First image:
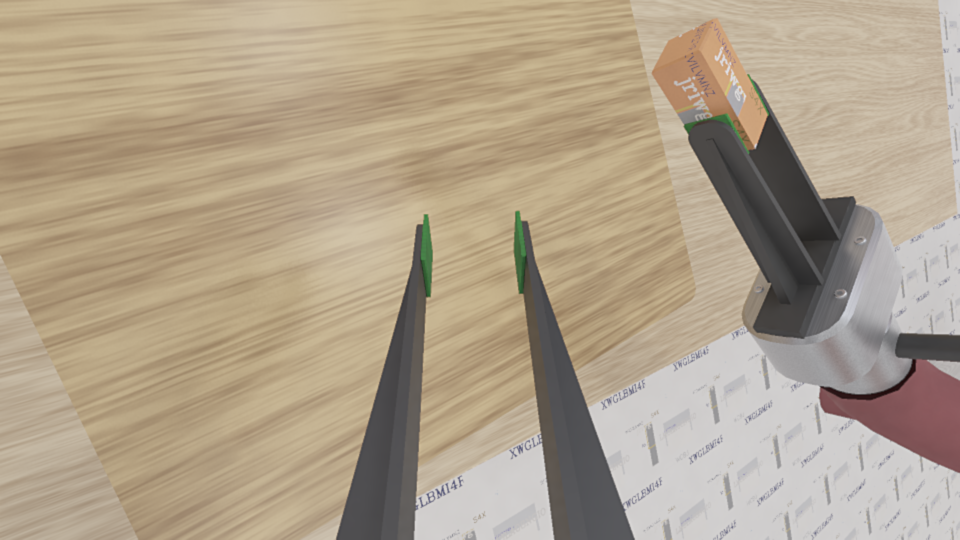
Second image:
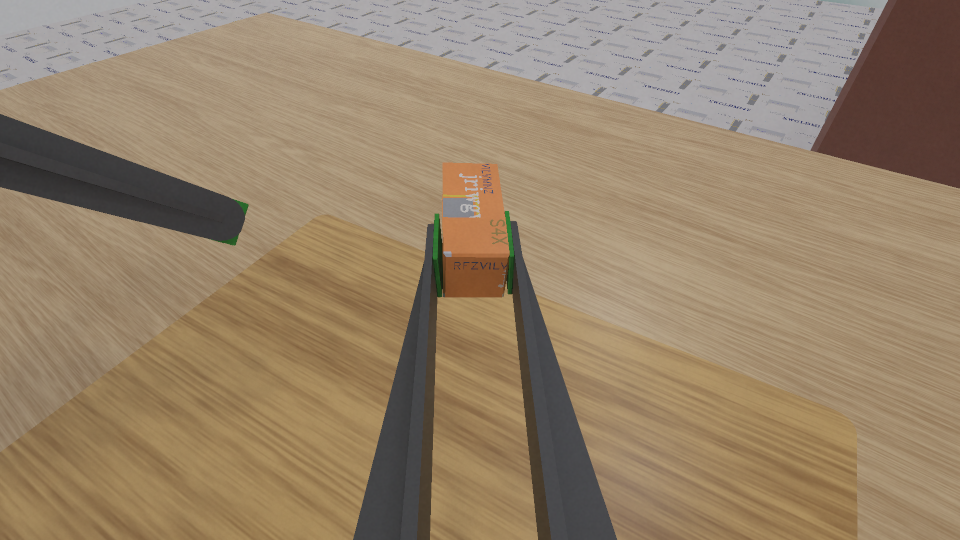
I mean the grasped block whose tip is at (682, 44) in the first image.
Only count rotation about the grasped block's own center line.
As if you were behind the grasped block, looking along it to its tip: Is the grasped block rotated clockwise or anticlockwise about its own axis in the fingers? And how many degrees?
Clockwise, 5°

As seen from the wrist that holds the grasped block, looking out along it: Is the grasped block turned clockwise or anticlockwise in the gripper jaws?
Clockwise

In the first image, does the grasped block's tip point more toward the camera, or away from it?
Toward
